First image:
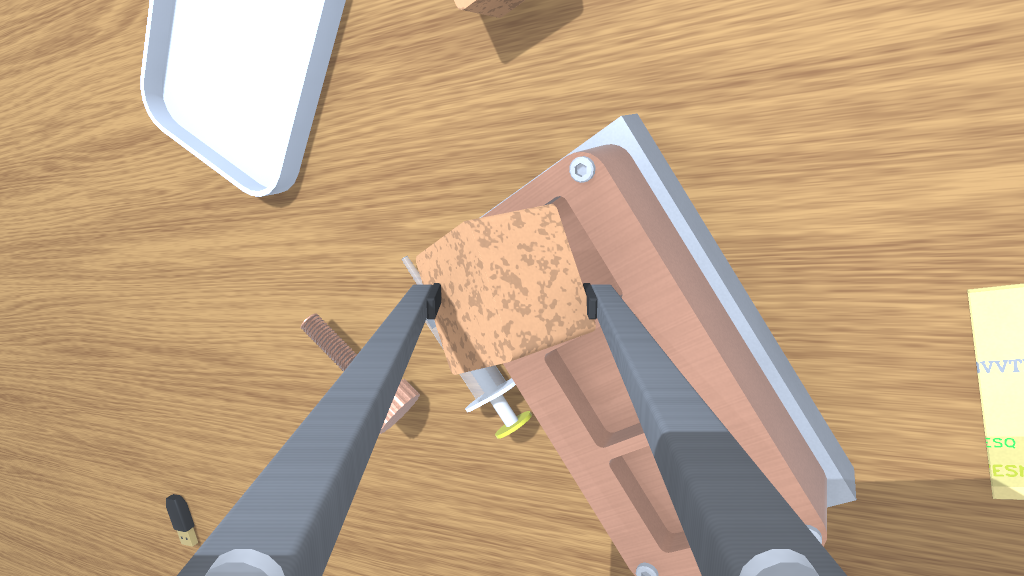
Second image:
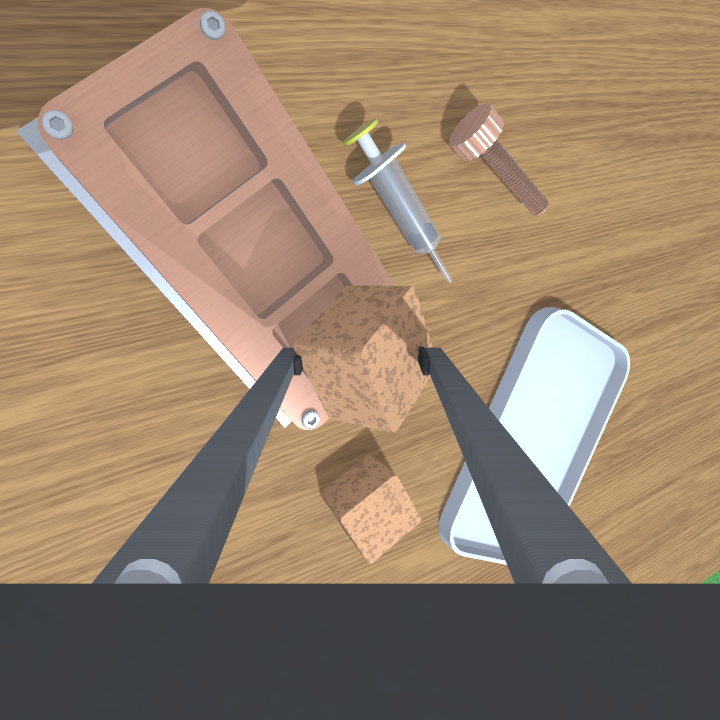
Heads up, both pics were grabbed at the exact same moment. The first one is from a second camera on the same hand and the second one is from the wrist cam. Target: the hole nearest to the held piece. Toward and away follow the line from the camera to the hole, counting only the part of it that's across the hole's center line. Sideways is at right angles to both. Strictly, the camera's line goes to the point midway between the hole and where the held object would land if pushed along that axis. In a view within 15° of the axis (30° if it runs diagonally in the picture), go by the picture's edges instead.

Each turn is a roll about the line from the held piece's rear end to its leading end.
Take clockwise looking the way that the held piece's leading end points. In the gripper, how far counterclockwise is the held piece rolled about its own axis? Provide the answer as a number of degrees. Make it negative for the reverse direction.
32

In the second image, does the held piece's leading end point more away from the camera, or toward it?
Away

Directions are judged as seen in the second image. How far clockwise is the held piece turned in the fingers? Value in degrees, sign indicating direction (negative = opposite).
-32

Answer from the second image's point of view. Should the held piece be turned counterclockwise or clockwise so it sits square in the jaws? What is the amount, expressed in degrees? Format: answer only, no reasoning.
32° clockwise
